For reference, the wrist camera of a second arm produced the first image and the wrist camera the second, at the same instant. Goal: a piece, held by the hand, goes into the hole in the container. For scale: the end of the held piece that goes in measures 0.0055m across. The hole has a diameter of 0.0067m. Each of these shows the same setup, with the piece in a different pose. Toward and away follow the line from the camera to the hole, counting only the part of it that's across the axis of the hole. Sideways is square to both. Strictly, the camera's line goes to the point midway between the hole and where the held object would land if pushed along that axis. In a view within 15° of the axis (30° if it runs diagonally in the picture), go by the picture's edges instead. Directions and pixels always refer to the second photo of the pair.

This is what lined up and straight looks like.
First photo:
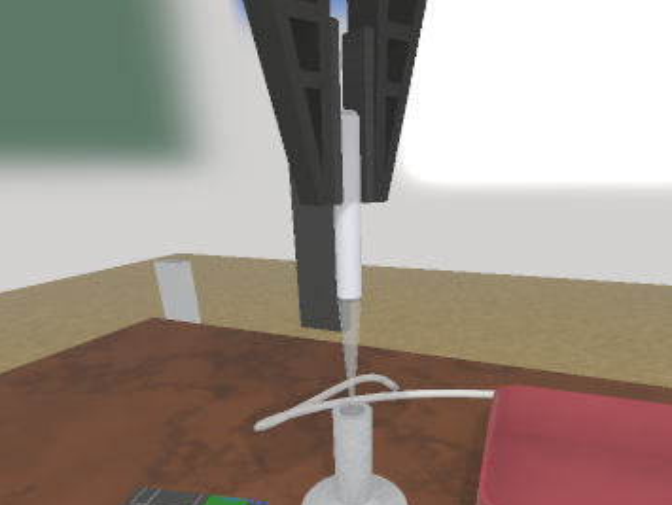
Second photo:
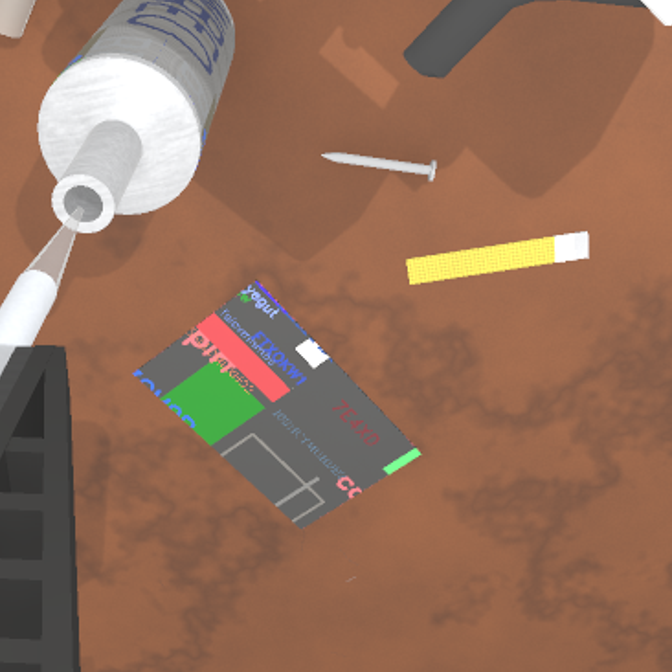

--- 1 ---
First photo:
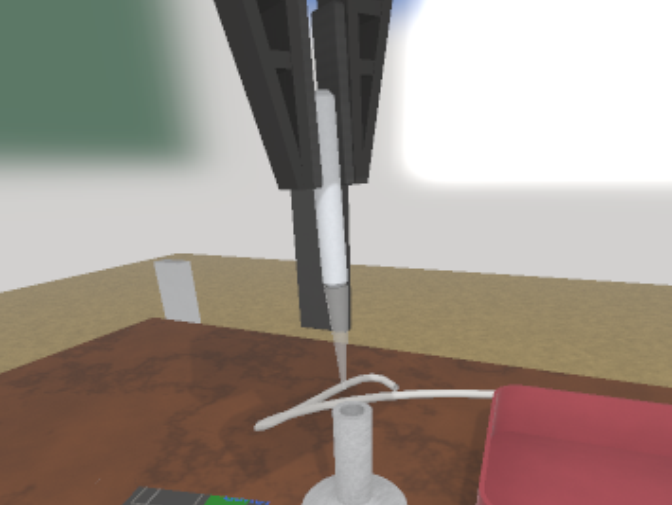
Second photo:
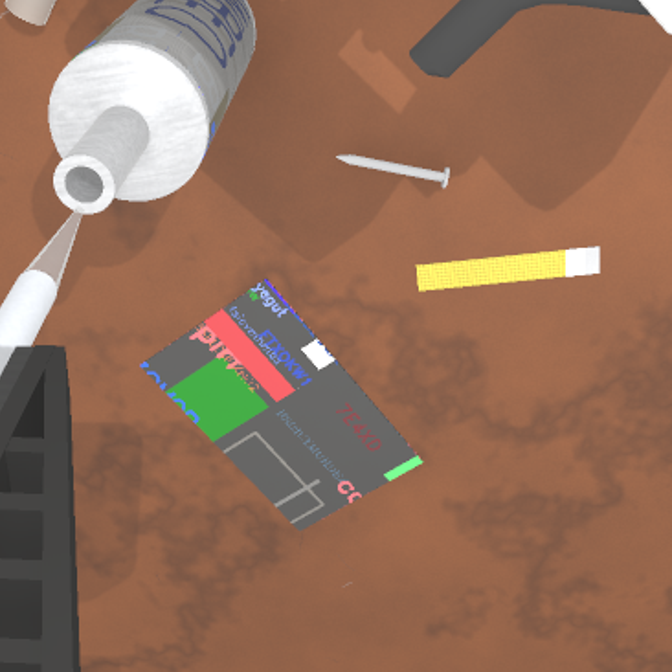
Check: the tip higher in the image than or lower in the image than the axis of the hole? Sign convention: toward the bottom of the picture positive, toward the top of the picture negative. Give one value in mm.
2
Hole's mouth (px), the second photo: [84, 184]

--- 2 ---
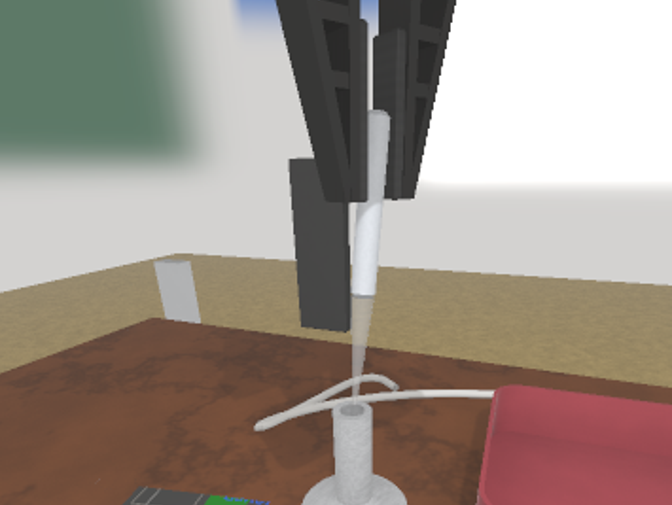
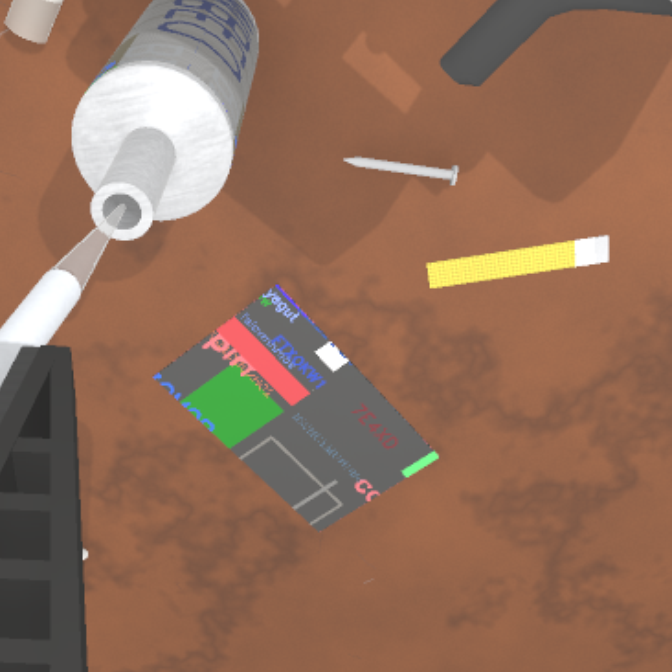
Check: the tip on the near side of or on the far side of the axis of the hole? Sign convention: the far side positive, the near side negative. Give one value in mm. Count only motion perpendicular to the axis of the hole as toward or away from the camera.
-2
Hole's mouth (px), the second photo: [121, 211]

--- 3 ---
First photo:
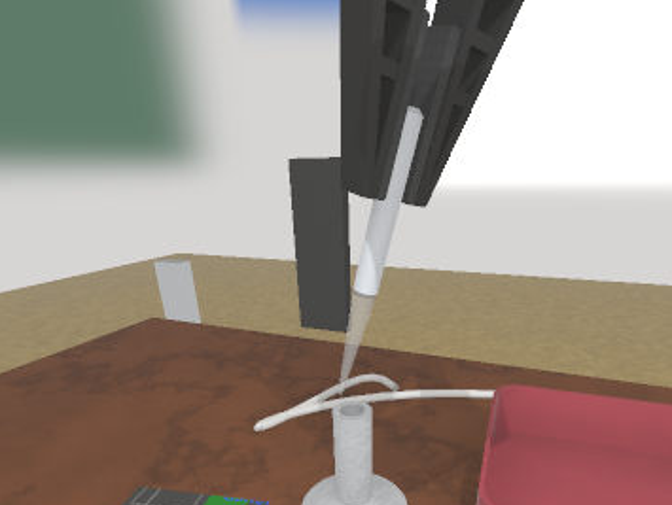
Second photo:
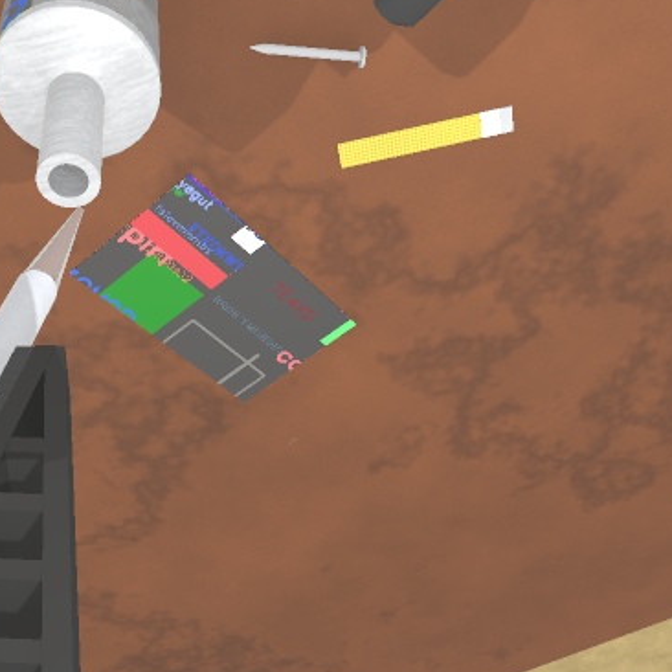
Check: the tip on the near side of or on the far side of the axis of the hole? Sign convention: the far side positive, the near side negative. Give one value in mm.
2
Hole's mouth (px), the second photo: [68, 181]

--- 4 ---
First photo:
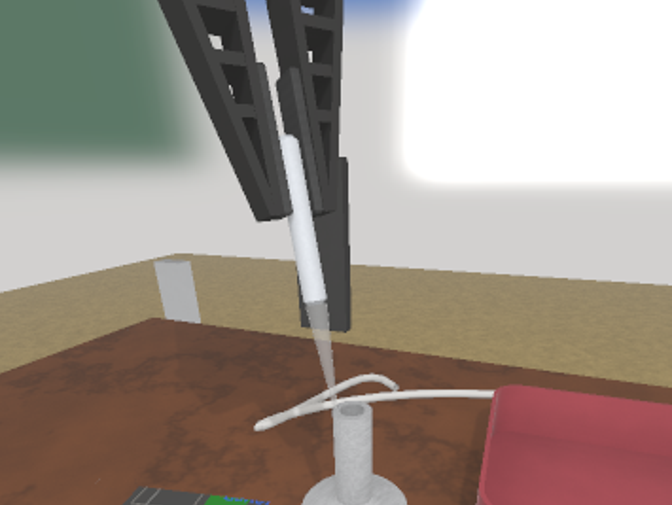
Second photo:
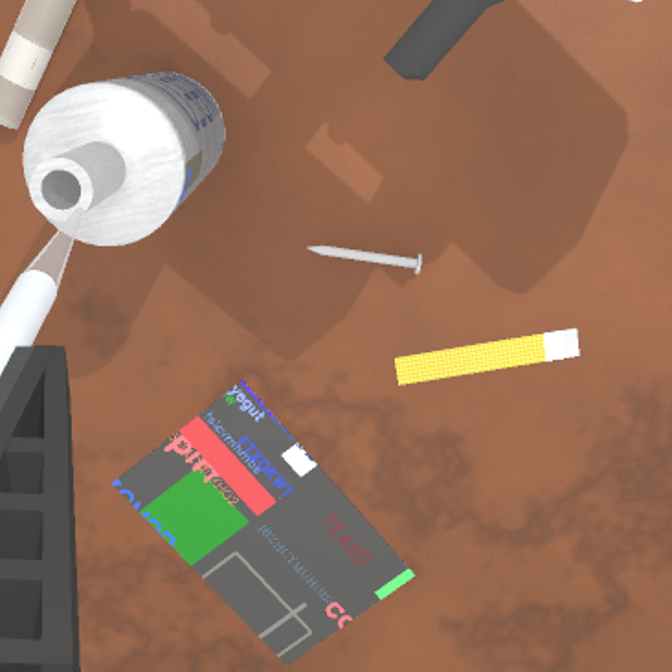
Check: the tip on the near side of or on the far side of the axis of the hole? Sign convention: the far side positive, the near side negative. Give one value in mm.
-1
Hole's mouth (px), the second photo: [61, 189]

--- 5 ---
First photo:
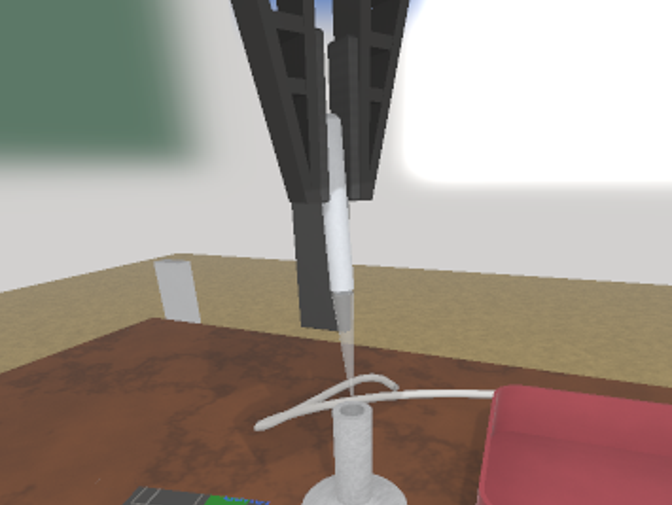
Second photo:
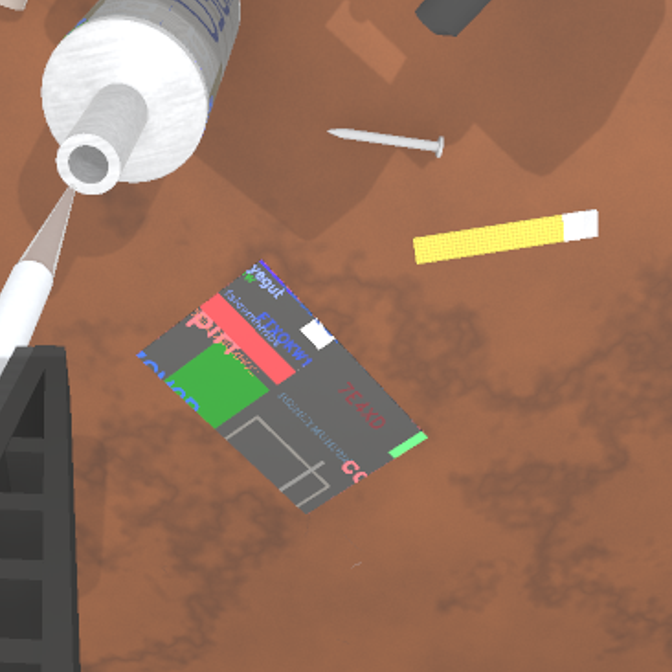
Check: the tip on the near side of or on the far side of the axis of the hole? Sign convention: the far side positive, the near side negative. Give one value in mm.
4
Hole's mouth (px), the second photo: [88, 164]
